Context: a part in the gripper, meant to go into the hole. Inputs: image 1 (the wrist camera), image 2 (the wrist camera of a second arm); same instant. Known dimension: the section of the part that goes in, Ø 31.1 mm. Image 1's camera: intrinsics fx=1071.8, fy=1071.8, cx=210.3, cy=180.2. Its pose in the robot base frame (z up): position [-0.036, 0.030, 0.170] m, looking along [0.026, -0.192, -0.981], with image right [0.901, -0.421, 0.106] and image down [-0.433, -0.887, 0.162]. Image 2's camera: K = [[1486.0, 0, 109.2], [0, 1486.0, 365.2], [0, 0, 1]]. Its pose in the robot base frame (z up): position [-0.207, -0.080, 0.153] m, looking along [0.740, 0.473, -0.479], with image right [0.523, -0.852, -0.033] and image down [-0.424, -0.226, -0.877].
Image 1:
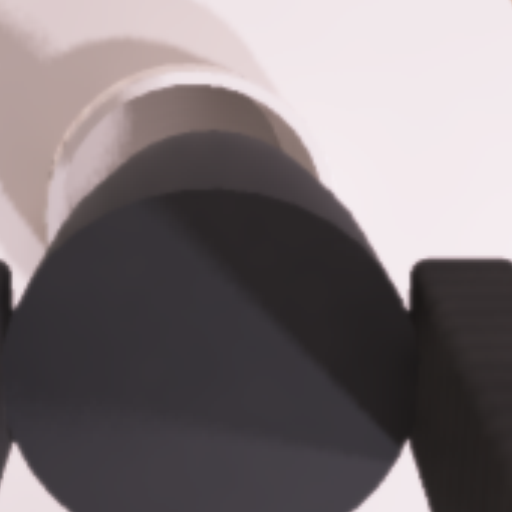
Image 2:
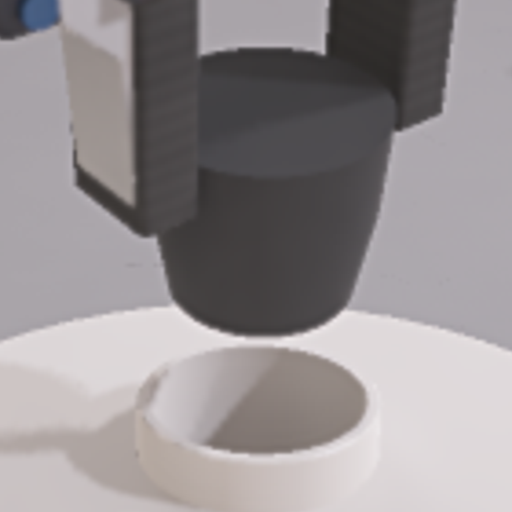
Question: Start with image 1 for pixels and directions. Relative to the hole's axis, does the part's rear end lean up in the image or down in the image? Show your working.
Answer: Leading end at (210, 251)
20 mm back along its center line: (210, 341)
If it were straight, that would be at (235, 305)
The difference has a component of 37.0 px down in the image
At about 11.38 px/mm, that's 37.0 / 11.38 = 3.3 mm
Its rear end leans asin(3.3 / 20) = 9° that way, so its leading end points up in the image
So: down
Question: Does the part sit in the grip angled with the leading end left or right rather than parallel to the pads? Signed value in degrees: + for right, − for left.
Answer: 0
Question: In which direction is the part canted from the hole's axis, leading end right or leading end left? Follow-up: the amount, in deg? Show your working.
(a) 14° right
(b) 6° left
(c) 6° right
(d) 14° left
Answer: Leading end at (210, 251)
20 mm back along its center line: (210, 341)
If it were straight, that would be at (235, 305)
The difference has a component of 24.4 px left
At about 11.72 px/mm, that's 24.4 / 11.72 = 2.1 mm
Its rear end leans asin(2.1 / 20) = 6° that way, so its leading end points right
So: c
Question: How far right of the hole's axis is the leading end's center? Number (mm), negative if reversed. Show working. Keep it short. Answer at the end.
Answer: Leading end at (210, 251), hole at (193, 217)
Gap along the axis ≈ 18.7 mm
Pushed straight in, it lands at (194, 216)
Its miss has a component of 0.9 px right
Scale that way ≈ 8.31 px/mm
Offset = 0.9 / 8.31 = 0.1 mm
So: 0.1
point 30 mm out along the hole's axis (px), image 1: (222, 280)
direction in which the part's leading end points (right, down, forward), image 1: [0.00, -0.32, 0.95]
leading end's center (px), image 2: (260, 280)
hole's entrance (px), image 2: (258, 396)
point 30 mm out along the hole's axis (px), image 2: (261, 206)
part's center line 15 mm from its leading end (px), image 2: (264, 190)
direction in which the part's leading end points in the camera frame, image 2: [0.03, 0.77, 0.64]
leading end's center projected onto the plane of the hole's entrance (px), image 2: (258, 396)
